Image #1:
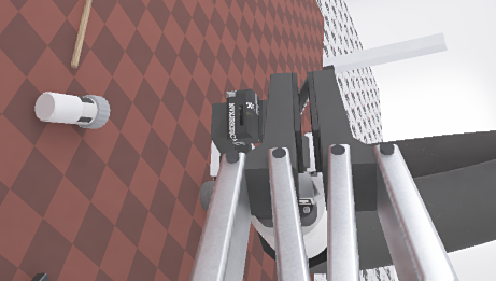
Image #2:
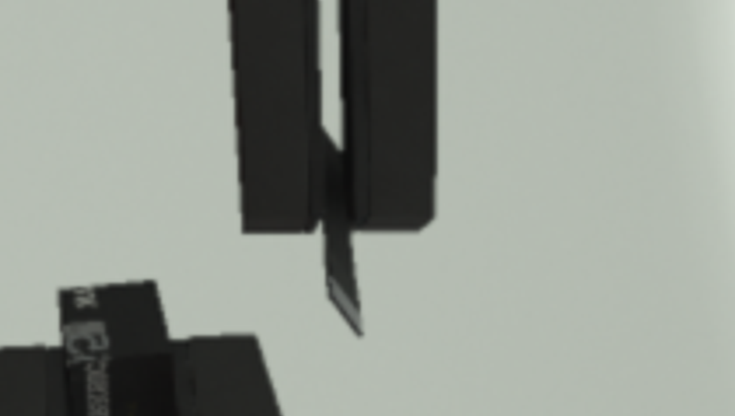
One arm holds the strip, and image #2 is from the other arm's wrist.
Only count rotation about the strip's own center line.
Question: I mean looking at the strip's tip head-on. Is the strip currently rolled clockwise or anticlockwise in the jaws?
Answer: anticlockwise
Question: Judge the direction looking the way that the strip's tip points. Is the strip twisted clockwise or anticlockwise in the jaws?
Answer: clockwise
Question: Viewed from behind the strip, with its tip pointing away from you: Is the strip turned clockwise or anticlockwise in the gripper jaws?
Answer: clockwise
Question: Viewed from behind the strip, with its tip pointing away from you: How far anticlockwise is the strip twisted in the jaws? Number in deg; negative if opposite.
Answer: -31
